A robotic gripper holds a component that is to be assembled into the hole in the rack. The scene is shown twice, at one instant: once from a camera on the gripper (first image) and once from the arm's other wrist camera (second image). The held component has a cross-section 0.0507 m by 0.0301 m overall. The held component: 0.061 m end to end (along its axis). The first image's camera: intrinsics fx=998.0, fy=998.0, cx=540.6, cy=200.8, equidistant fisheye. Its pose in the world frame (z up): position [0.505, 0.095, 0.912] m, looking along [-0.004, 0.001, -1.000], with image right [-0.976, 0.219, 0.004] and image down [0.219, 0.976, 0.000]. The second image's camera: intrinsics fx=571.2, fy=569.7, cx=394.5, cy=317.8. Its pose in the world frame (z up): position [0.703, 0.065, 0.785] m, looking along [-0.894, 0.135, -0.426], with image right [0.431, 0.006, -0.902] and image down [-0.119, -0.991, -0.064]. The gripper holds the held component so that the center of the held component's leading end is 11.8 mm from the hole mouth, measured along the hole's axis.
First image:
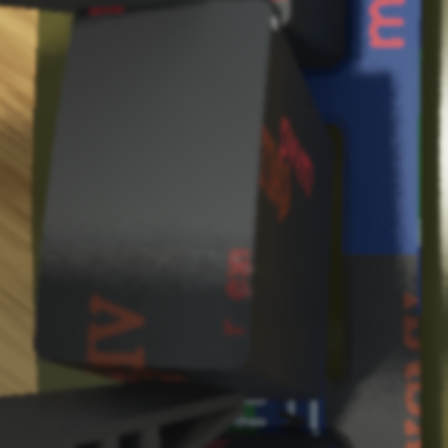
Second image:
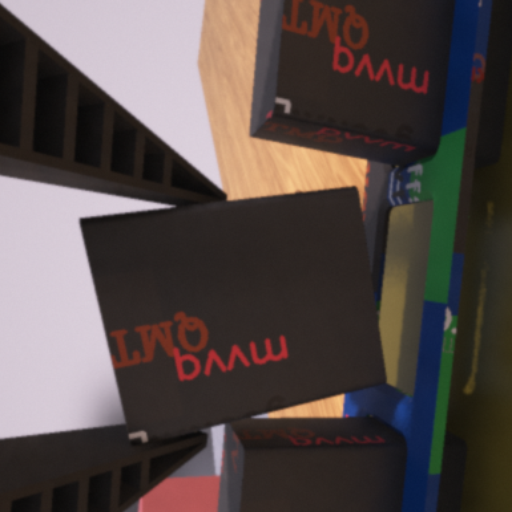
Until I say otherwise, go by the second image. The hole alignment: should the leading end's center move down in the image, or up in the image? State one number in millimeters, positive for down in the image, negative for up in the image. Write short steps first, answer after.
Leading end at (354, 284), hole at (394, 295)
Gap along the axis ≈ 11.8 mm
Pushed straight in, it lands at (393, 288)
Its miss has a component of 6.6 px up in the image
Scale that way ≈ 3.55 px/mm
Offset = 6.6 / 3.55 = 1.9 mm
Answer: +1.9

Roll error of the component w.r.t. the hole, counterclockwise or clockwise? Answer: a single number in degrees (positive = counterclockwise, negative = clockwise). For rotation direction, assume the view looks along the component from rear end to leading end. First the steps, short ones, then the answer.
Across its leading end, its midline runs from (340, 190) to (368, 373)
Matched to the hole, that would run from (340, 190) to (368, 373)
So it's rolled about 0°
Answer: 0

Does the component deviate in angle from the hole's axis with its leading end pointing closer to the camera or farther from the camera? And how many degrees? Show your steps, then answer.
If it were straight, the component would be seen about 69° from end-on
It's seen about 73° from end-on
Its rear end leans 73 - 69 = 4° farther from the camera, so its leading end points closer to the camera
Answer: Closer, 4°

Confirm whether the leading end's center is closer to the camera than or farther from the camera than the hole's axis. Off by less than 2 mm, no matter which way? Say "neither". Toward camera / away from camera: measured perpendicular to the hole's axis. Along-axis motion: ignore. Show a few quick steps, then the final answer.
The second image: leading end at (354, 284), hole at (394, 295)
The first image: leading end at (251, 265), hole at (264, 253)
Let g be the gap along the axis, d the offset away from the second image's camera, and s the offset downward in the second image
s ≈ -1.9 mm
In the second image it looks 11.0 mm out along the axis: 0.91 g + 0.42 d = 11.0
In the first image it looks 2.9 mm out along the axis: 0.27 g - 0.95 d - 0.16 s = 2.9
Solving: g = 11.8 mm, d = 0.6 mm
Answer: neither

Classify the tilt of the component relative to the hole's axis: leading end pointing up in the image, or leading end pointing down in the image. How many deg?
Up, 15°

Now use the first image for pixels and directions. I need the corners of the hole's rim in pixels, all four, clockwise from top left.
(191, 123), (341, 122), (343, 383), (194, 378)

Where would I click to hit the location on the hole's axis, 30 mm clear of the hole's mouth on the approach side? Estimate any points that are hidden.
(218, 261)

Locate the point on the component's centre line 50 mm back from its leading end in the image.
(173, 195)

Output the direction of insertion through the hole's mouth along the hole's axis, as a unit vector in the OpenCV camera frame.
[0.00, 0.00, 1.00]

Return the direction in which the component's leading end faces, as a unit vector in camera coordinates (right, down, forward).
[-0.05, 0.26, 0.96]

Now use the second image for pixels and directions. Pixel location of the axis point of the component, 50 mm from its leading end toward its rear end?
(160, 320)

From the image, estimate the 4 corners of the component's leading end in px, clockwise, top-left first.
(325, 196), (358, 184), (388, 385), (352, 364)

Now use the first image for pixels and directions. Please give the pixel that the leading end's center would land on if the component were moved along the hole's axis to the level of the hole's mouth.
(268, 262)

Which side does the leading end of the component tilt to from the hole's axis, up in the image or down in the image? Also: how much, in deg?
Down, 14°

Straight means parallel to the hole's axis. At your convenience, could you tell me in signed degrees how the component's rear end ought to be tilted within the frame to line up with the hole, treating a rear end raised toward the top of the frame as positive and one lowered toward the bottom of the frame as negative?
-14°
